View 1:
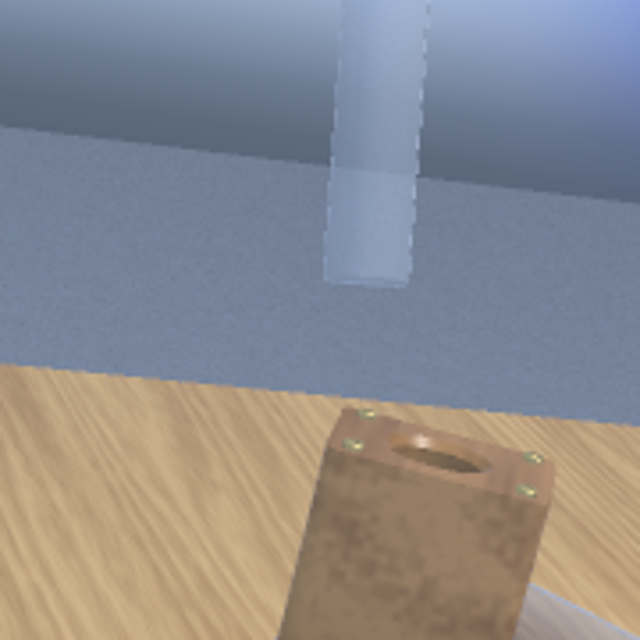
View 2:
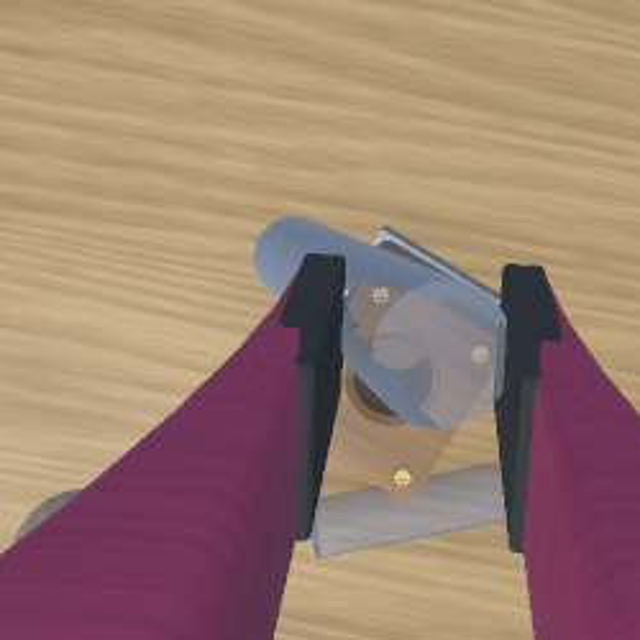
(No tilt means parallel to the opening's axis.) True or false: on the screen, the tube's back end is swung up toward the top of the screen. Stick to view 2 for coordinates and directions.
True
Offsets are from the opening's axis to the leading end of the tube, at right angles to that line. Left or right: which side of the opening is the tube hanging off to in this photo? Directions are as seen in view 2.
left
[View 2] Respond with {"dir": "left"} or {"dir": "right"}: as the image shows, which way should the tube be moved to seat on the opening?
{"dir": "right"}
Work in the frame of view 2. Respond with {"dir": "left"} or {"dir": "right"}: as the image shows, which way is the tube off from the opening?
{"dir": "left"}
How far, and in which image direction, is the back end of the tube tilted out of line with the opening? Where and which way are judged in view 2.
17° to the right
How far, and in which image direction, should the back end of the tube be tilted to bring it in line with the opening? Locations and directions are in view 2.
17° to the left
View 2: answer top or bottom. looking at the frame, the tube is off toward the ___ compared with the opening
top
